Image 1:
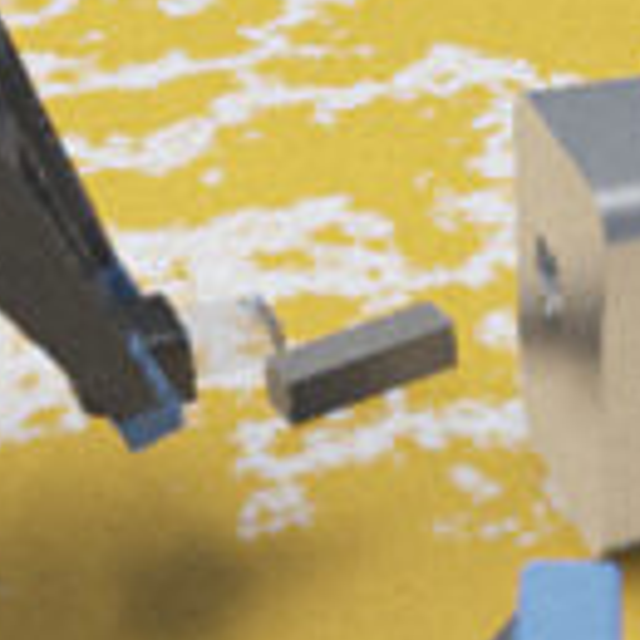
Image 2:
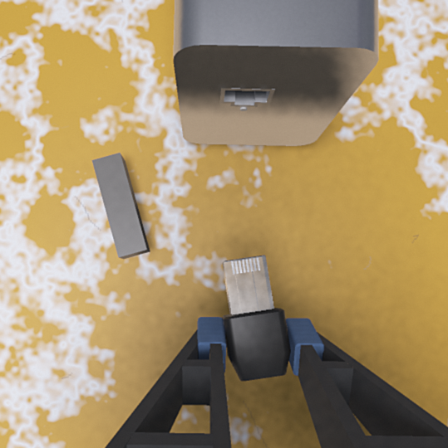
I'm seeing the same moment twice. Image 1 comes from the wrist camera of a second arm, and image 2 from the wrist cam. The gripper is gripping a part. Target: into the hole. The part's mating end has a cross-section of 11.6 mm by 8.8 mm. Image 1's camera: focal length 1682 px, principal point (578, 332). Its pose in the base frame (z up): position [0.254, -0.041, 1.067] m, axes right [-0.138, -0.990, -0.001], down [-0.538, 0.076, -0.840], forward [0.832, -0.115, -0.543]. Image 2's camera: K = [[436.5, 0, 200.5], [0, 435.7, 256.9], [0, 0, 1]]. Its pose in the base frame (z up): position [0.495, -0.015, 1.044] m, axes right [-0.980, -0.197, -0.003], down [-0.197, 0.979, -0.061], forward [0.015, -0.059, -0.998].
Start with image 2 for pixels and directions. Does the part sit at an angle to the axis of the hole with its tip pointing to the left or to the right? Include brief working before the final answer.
Tip at (243, 258)
30 mm back along its center line: (260, 366)
If it were straight, that would be at (241, 367)
The difference has a component of 18.6 px to the right
At about 3.66 px/mm, that's 18.6 / 3.66 = 5.1 mm
Its tail end leans asin(5.1 / 30) = 10° that way, so its tip points to the left
Answer: Left
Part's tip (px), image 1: (273, 324)
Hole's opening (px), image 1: (547, 268)
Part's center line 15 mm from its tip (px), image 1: (181, 345)
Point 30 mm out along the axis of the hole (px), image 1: (370, 297)
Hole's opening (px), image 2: (246, 96)
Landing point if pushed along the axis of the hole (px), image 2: (245, 99)
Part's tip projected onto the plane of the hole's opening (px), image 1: (547, 277)
